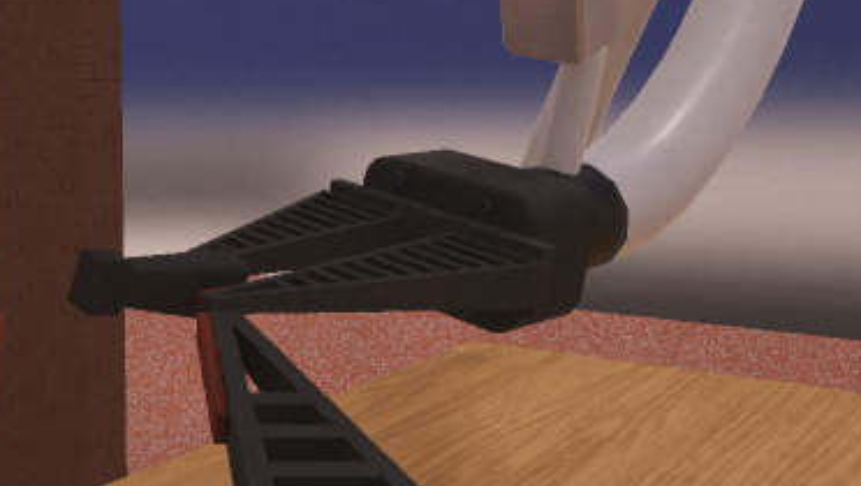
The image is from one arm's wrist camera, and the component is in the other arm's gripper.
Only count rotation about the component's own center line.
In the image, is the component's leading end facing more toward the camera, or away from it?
toward
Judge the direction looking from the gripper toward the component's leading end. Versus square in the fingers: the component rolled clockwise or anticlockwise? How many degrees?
4 degrees anticlockwise
